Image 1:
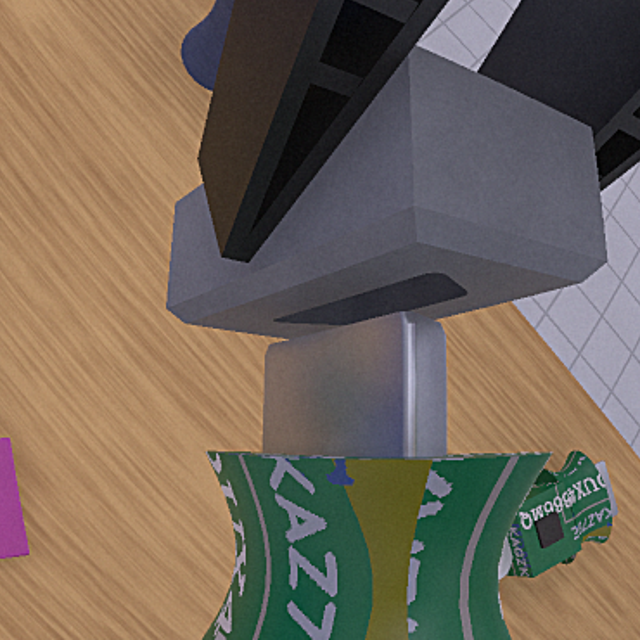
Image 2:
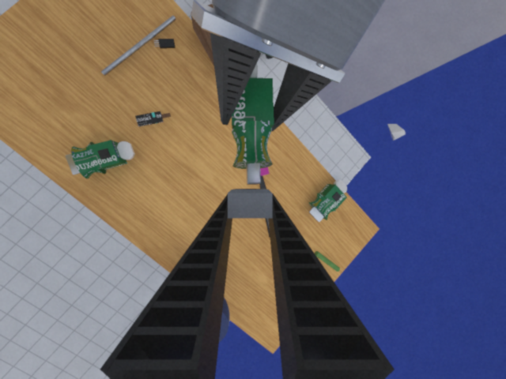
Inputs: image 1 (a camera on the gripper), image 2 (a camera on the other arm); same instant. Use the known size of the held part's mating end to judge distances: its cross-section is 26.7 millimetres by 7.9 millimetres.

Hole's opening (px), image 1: (373, 306)
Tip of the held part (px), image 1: (357, 333)
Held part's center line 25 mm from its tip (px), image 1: (353, 581)
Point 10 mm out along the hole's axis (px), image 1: (372, 402)
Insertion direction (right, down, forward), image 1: [0.04, -0.94, 0.35]
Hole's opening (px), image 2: (249, 189)
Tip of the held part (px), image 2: (252, 184)
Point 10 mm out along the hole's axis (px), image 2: (249, 173)
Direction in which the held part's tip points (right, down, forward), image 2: [0.03, 1.00, 0.00]
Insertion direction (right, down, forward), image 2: [0.00, 1.00, 0.01]
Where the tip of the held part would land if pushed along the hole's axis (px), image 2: (252, 189)
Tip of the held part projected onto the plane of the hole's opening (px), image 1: (357, 303)

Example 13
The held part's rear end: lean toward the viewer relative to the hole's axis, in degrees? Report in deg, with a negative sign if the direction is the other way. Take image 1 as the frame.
-1.6

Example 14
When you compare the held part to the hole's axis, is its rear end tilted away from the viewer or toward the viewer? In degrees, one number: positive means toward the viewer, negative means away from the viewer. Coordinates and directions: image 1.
-1.6

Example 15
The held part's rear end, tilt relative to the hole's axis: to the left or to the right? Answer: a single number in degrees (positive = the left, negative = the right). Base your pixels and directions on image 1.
-0.6

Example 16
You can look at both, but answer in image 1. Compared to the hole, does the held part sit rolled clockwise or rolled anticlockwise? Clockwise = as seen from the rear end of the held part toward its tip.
Anticlockwise

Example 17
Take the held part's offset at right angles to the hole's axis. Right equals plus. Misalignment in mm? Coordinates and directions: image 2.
2.2 mm

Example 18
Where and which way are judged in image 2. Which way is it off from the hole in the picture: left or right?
Right
